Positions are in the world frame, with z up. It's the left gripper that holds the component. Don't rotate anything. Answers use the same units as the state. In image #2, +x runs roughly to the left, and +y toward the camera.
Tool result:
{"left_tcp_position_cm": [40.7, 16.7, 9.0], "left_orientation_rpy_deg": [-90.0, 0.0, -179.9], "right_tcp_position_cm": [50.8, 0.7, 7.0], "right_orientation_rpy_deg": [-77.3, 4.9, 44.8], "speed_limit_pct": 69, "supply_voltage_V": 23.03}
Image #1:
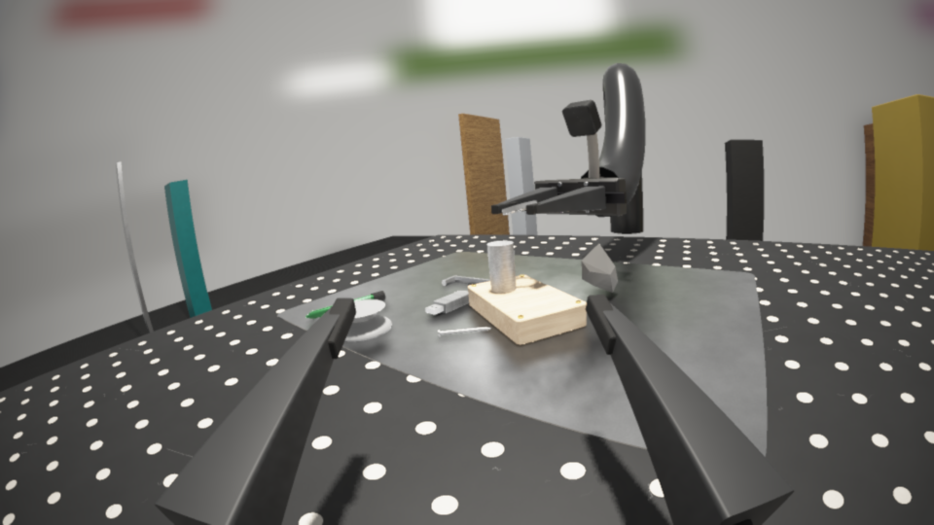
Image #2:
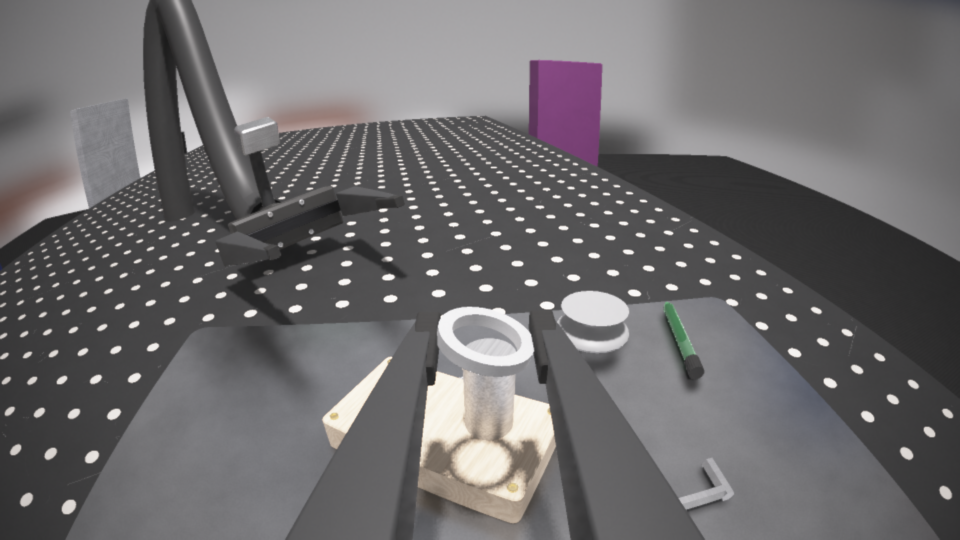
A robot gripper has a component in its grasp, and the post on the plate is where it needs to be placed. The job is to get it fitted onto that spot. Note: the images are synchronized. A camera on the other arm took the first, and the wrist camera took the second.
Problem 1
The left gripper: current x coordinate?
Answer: 40.7
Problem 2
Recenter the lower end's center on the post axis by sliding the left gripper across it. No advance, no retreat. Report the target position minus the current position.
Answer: [-0.3, -2.9, 0.0]
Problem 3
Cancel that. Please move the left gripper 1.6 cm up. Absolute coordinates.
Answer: [40.7, 16.7, 10.6]
